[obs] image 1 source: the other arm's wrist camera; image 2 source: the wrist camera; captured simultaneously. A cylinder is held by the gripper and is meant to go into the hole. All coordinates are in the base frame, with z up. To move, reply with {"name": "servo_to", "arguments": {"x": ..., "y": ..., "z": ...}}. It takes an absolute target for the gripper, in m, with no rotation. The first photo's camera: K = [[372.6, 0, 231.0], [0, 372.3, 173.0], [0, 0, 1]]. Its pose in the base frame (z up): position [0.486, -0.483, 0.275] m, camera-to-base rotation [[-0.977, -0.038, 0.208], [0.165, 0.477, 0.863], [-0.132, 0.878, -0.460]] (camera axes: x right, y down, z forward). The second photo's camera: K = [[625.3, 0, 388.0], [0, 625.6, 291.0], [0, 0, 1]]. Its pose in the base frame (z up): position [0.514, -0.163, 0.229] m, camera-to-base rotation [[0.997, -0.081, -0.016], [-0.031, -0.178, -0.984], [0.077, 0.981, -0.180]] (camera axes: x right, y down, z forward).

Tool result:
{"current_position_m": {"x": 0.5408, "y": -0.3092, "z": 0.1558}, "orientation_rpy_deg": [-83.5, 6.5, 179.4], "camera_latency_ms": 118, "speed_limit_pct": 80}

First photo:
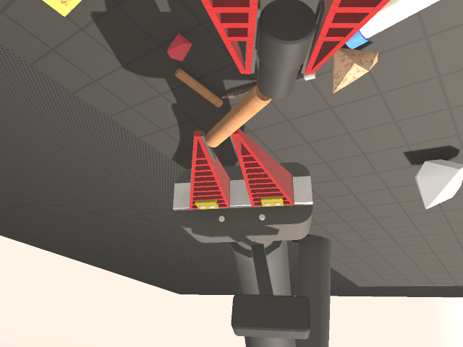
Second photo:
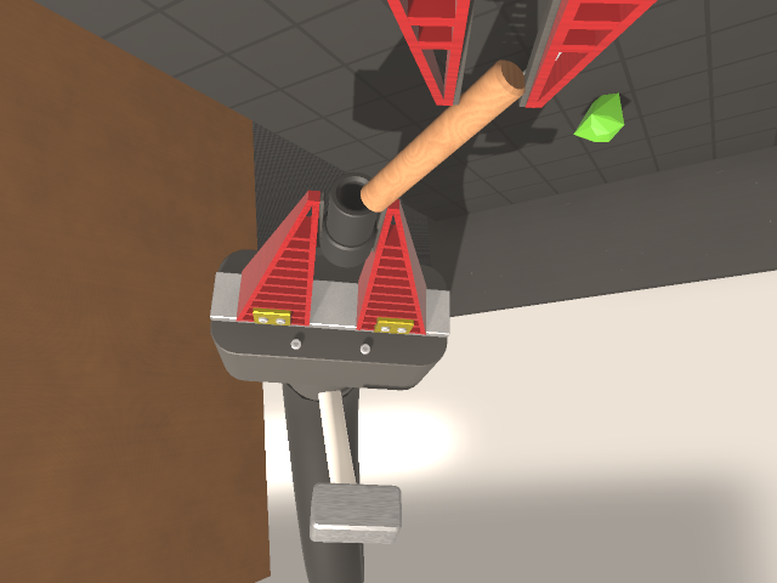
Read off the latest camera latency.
118 ms
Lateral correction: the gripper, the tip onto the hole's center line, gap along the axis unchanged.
{"name": "servo_to", "arguments": {"x": 0.5362, "y": -0.3089, "z": 0.1520}}
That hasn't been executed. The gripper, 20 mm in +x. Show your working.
Now at {"x": 0.5408, "y": -0.3092, "z": 0.1558}
Move by {"x": 0.0200, "y": 0.0000, "z": 0.0000}
x: 0.5408 + 0.0200 = 0.5608
y: -0.3092 + 0.0000 = -0.3092
z: 0.1558 + 0.0000 = 0.1558
=> {"name": "servo_to", "arguments": {"x": 0.5608, "y": -0.3092, "z": 0.1558}}
